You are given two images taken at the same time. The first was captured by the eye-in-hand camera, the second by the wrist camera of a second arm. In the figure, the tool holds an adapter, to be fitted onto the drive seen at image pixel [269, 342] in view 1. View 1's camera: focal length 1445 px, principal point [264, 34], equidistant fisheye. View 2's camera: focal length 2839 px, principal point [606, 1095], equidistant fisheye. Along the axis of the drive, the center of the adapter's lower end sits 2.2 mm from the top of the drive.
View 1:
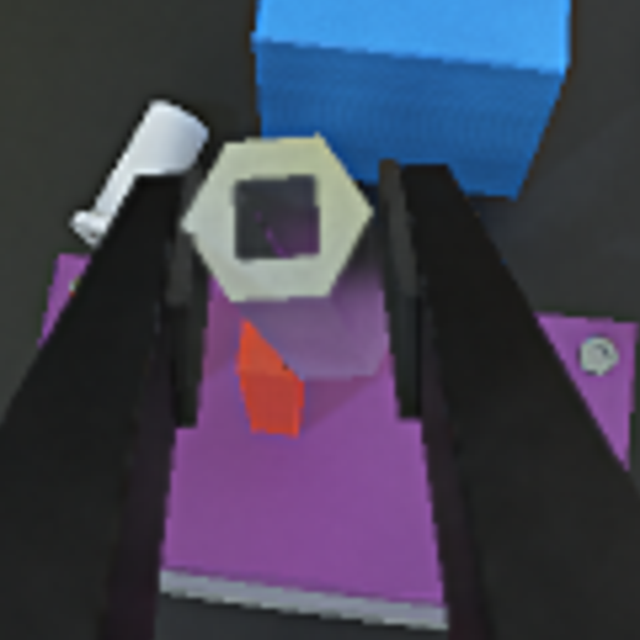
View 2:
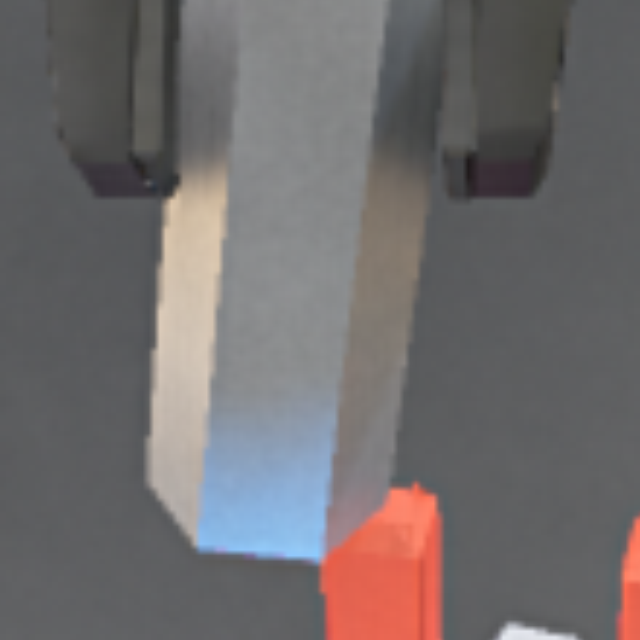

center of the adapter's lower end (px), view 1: [334, 317]
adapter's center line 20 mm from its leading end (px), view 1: [309, 274]
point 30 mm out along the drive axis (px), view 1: [260, 263]
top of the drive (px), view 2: [379, 504]
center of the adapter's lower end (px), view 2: [266, 496]
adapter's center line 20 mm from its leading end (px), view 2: [294, 220]
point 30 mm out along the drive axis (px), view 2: [364, 91]
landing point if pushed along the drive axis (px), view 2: [268, 524]
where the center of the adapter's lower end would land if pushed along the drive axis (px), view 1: [334, 322]
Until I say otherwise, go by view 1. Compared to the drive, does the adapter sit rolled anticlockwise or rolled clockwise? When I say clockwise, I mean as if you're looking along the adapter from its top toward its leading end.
anticlockwise
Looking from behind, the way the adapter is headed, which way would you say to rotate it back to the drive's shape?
Clockwise.
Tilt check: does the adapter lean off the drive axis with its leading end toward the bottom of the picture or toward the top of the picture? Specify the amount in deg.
2.6 deg up
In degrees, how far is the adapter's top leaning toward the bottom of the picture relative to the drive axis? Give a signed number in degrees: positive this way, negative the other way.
2.6
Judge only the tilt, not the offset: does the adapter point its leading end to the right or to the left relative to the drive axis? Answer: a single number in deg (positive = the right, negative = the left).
7.5
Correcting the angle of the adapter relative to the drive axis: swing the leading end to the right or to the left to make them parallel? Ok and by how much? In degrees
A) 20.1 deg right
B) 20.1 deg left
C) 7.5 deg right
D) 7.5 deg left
D
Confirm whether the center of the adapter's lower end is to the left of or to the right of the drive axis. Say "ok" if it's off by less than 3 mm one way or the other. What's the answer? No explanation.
right
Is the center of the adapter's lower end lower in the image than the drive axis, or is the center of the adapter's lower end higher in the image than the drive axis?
higher
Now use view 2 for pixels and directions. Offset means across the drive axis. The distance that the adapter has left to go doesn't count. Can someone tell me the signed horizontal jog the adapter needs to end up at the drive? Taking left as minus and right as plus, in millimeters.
+7.0 mm
